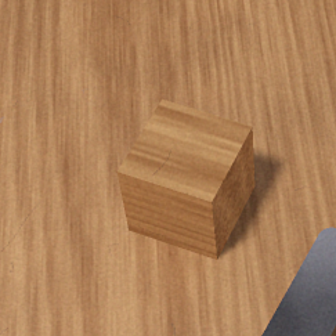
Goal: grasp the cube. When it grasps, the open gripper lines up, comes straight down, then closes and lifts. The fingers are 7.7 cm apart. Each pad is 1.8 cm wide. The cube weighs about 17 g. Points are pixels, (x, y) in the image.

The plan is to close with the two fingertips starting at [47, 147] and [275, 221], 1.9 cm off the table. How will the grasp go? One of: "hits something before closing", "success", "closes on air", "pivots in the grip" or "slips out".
success
